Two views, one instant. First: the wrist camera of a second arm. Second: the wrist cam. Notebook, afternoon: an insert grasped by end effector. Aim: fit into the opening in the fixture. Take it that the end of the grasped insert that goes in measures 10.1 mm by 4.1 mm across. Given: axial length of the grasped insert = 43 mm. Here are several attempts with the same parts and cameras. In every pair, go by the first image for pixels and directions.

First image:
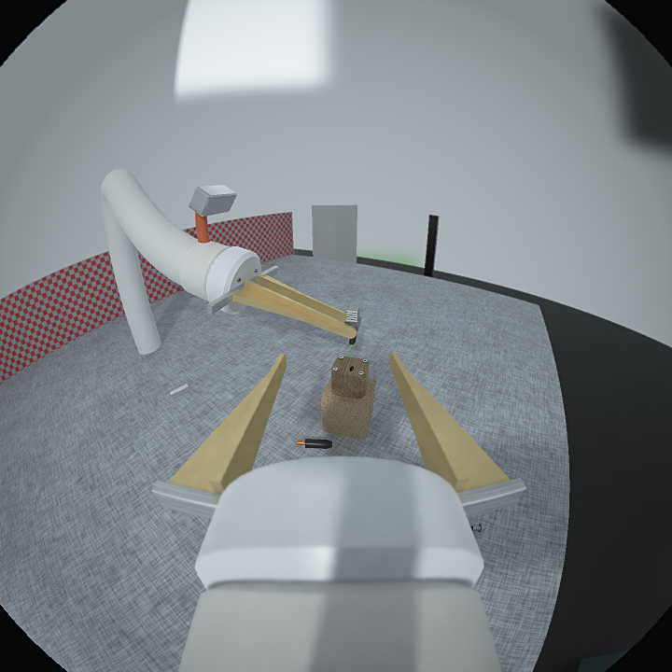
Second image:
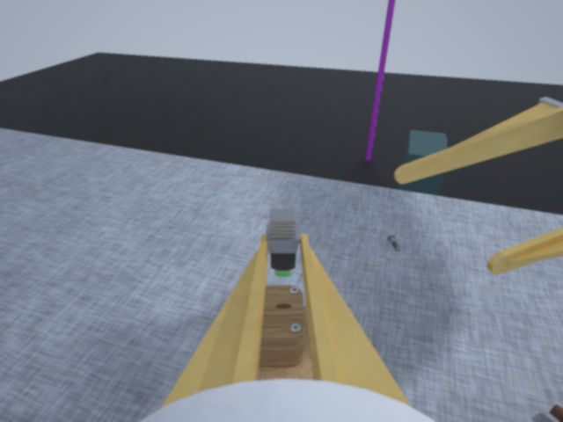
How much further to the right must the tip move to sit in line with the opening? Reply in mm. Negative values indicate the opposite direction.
0
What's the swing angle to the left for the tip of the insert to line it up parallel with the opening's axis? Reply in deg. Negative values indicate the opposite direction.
0
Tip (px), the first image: (352, 346)

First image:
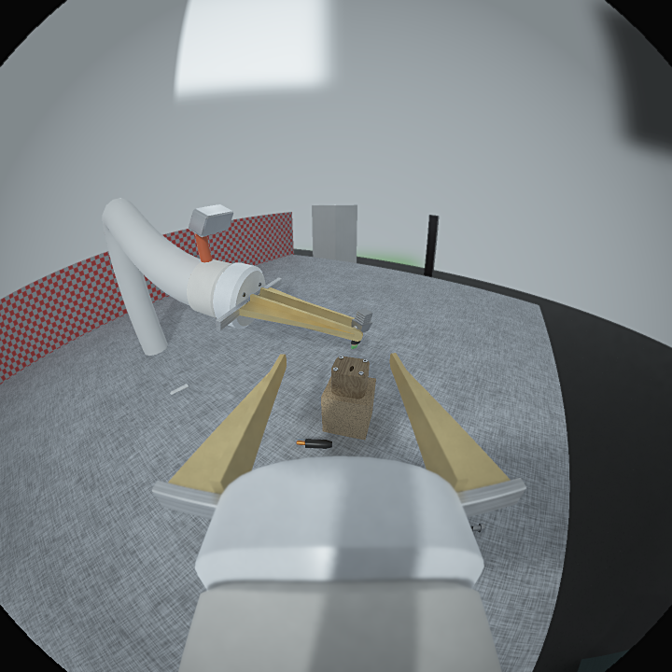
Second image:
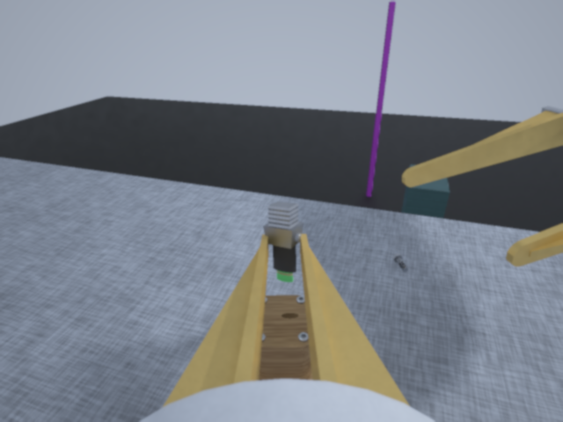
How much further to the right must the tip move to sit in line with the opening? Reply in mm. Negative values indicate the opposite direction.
-2
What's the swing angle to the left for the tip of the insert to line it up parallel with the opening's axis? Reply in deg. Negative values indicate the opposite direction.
-13
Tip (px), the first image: (354, 347)

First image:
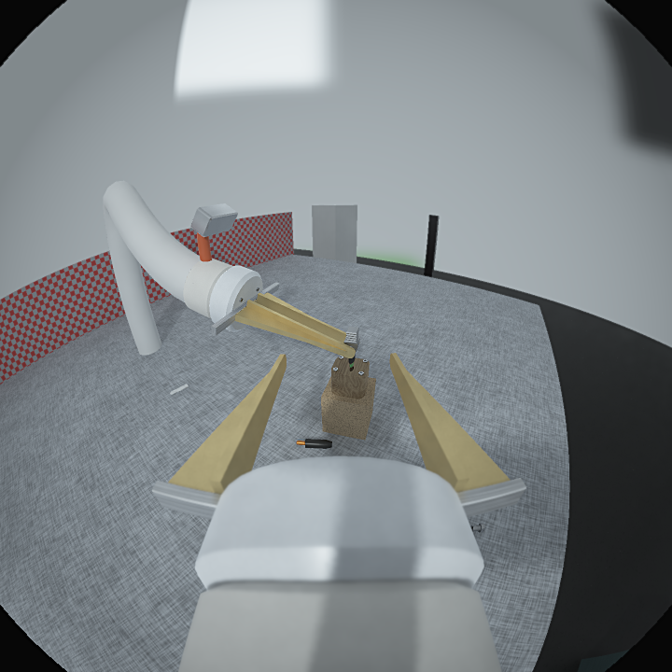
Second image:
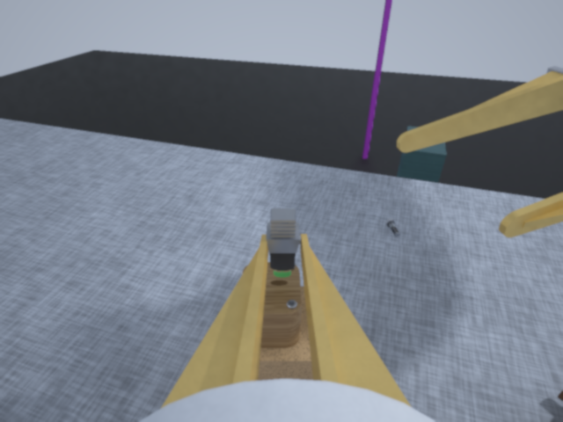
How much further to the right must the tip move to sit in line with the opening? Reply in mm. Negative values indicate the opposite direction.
0
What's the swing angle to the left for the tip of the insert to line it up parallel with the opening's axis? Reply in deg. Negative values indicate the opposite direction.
0
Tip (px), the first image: (351, 364)

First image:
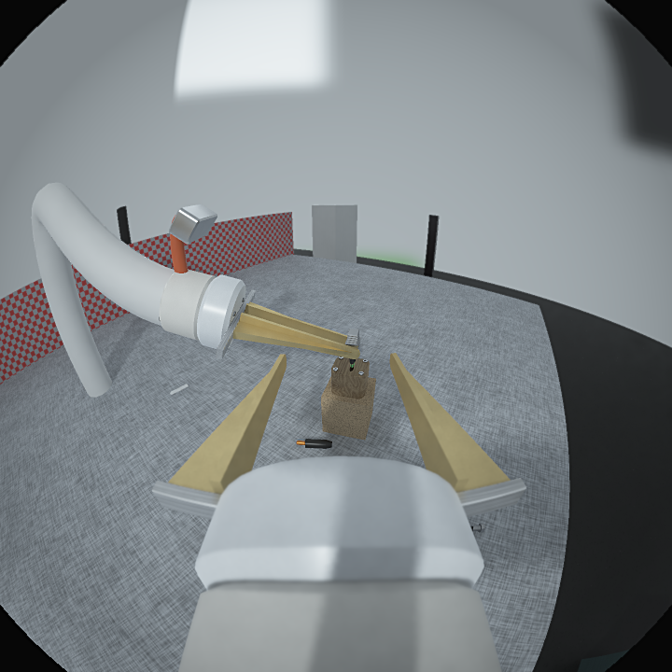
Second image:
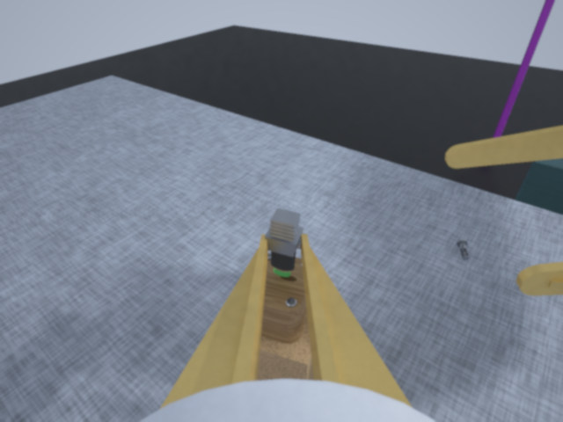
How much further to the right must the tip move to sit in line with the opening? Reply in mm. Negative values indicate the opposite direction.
-1
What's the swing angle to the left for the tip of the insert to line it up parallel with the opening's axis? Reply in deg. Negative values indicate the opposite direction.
1
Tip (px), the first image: (352, 364)
